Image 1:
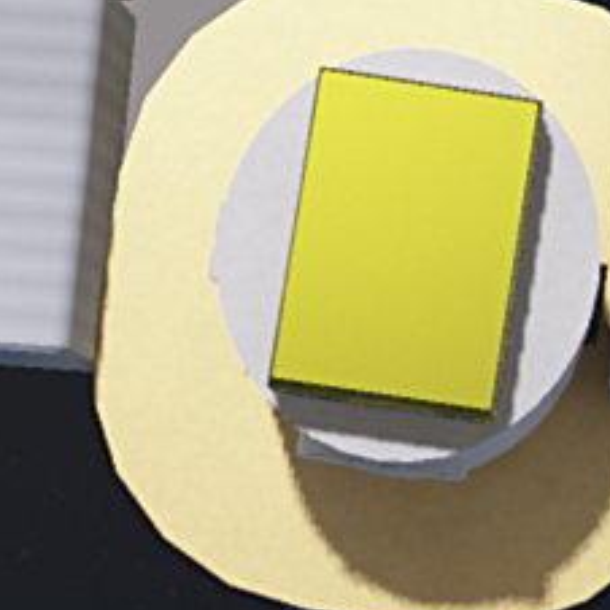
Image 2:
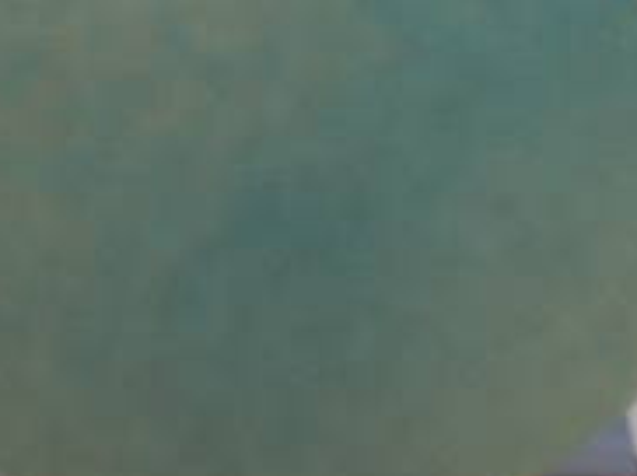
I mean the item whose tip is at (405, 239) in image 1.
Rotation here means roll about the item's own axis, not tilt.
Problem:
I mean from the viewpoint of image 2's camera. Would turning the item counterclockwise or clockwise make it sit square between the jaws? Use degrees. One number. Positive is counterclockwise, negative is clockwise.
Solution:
-4

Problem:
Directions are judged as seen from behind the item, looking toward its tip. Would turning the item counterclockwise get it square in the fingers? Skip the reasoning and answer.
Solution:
no

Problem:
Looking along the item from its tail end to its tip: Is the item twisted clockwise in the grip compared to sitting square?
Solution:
no

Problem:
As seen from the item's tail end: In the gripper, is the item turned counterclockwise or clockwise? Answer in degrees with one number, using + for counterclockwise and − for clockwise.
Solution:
4
